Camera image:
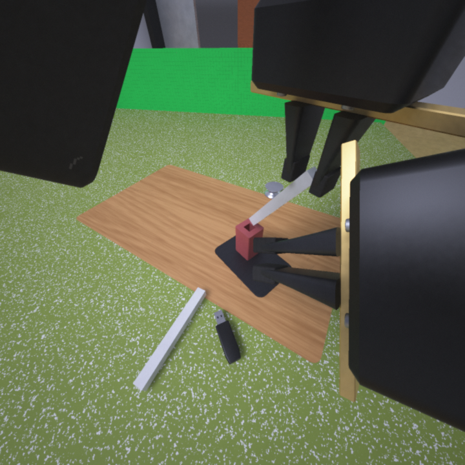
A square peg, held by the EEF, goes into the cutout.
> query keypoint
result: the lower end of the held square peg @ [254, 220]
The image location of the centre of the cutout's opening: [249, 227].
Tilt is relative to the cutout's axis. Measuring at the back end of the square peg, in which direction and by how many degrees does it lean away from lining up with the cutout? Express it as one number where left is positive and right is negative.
-24°
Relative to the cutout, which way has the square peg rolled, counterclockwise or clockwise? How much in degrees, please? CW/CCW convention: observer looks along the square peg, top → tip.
Can't tell exactly from this view: somewhere between 13° clockwise and 28° counterclockwise. I'd look again from closer, or from another side.
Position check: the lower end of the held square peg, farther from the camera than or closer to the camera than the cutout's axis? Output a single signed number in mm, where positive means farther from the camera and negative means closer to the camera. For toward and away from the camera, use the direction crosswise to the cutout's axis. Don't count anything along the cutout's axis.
2.6
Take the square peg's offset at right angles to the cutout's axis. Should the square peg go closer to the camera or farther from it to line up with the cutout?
Closer
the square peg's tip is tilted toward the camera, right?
no
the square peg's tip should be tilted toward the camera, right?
yes
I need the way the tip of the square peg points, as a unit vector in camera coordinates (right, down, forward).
[-0.36, 0.27, 0.89]
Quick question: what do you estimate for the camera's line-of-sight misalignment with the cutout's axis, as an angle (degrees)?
45°
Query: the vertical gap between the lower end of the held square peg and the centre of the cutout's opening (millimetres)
8.7 mm
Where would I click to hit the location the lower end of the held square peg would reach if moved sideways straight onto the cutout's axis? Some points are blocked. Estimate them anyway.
[249, 221]
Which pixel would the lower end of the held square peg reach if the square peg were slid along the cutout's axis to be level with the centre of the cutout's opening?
[253, 225]
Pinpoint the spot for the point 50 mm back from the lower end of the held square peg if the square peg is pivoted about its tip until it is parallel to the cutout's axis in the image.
[257, 178]
